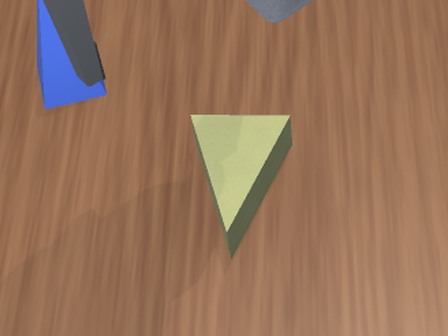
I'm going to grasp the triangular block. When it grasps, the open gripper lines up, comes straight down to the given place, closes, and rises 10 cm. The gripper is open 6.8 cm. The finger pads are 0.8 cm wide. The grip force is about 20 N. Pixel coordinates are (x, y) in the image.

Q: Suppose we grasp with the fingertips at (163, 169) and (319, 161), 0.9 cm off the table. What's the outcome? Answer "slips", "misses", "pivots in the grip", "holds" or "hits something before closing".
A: holds
